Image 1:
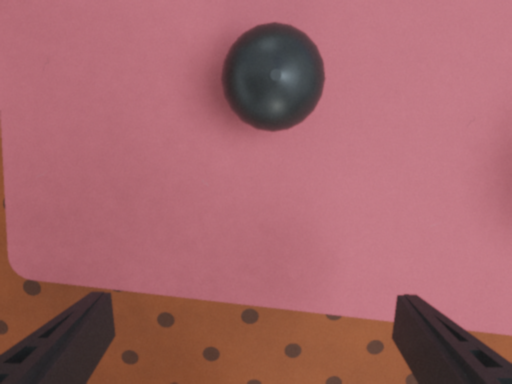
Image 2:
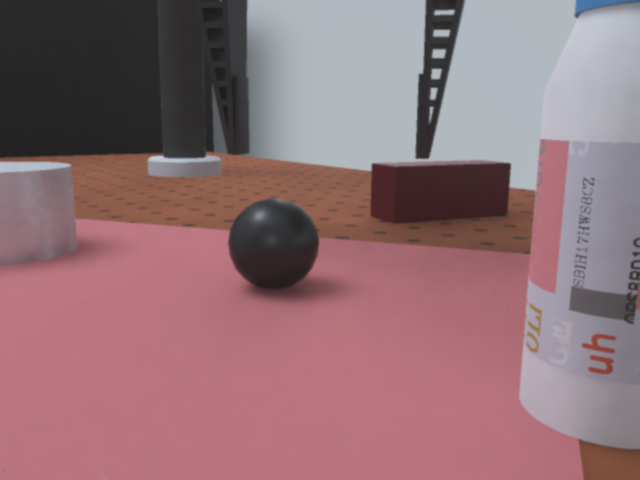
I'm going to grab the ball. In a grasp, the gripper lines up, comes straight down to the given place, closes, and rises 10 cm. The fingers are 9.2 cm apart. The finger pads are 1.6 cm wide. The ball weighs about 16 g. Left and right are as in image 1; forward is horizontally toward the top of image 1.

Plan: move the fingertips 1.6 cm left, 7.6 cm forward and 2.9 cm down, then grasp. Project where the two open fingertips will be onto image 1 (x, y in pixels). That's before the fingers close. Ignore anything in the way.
(78, 77) and (336, 80)

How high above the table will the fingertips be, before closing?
2.1 cm

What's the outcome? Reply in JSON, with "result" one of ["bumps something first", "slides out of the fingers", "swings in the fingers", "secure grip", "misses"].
{"result": "secure grip"}

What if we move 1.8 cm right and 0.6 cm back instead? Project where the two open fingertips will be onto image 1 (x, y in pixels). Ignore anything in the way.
(169, 329) and (446, 332)

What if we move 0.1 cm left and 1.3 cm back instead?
(114, 346) and (387, 349)

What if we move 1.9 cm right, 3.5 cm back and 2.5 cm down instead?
(191, 350) and (407, 352)

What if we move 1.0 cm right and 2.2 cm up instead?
(119, 362) and (464, 365)

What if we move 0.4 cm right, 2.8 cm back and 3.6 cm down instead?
(160, 321) and (364, 323)
